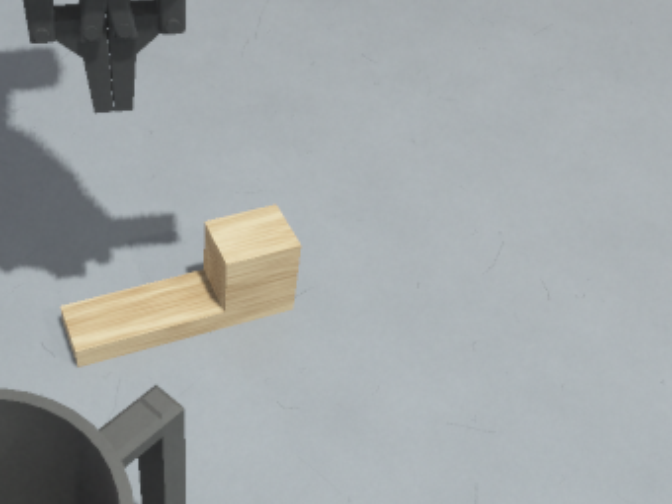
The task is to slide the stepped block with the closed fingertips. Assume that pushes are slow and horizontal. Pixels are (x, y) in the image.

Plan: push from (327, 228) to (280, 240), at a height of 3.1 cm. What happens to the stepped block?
It slides along with almost no turn.

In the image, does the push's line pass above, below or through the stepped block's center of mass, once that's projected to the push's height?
Through it

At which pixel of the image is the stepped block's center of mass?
(212, 284)
